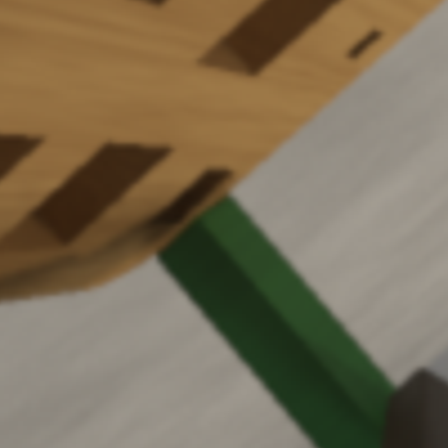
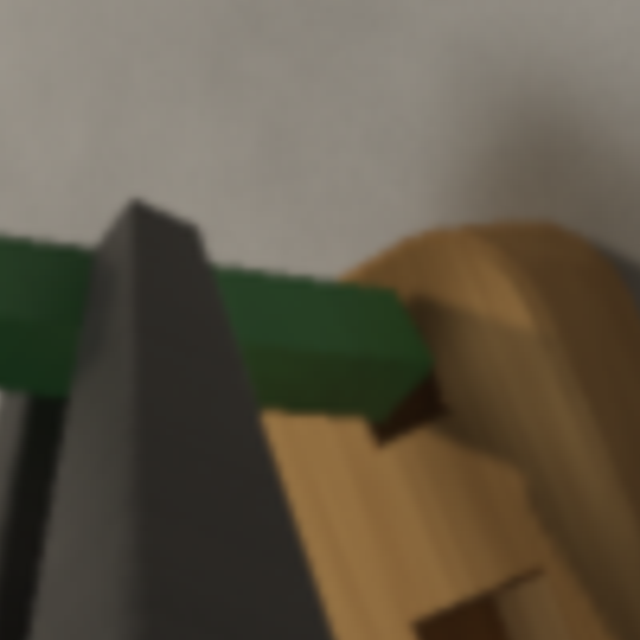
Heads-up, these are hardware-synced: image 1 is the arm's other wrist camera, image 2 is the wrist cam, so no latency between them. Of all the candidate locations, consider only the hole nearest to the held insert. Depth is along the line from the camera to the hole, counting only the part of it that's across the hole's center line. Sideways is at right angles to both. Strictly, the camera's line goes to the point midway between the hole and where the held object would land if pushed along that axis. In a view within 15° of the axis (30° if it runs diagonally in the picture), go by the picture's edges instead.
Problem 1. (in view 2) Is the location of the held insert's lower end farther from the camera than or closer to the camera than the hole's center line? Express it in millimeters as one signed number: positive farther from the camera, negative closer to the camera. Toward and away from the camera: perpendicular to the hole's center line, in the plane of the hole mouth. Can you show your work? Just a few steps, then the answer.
View 2: tip at (392, 354), hole at (391, 380)
View 1: tip at (191, 223), hole at (193, 197)
Let g be the gap along the axis, d the offset away from view 2's camera, and s the offset downward in view 2
s ≈ -2.1 mm
In view 2 it looks -0.5 mm out along the axis: 0.64 g + 0.77 d + 0.01 s = -0.5
In view 1 it looks 2.3 mm out along the axis: 0.97 g - 0.02 d - 0.25 s = 2.3
Solving: g = 1.8 mm, d = -2.1 mm
Final answer: -2.1
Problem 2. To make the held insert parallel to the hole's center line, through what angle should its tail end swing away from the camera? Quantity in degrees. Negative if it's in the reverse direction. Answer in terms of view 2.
-3
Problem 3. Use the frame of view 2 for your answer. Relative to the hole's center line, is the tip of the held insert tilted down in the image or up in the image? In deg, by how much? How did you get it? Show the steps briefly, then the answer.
Tip at (392, 354)
30 mm back along its center line: (138, 327)
If it were straight, that would be at (156, 394)
The difference has a component of 69.5 px up in the image
At about 13.14 px/mm, that's 69.5 / 13.14 = 5.3 mm
Its tail end leans asin(5.3 / 30) = 10° that way, so its tip points down in the image
Final answer: down, 10°
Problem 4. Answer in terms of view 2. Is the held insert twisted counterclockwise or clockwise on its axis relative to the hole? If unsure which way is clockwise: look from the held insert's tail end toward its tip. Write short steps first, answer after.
Across its tip, its midline runs from (374, 322) to (410, 388)
Matched to the hole, that would run from (382, 316) to (402, 394)
So it's rolled about 17° counterclockwise
Final answer: counterclockwise
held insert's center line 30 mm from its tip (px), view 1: (361, 422)
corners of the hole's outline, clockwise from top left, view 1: (147, 223), (207, 170), (237, 171), (180, 222)
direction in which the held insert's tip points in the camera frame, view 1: [-0.66, -0.75, 0.08]
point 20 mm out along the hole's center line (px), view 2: (242, 407)
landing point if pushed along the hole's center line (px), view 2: (404, 352)
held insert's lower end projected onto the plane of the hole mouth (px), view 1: (182, 211)
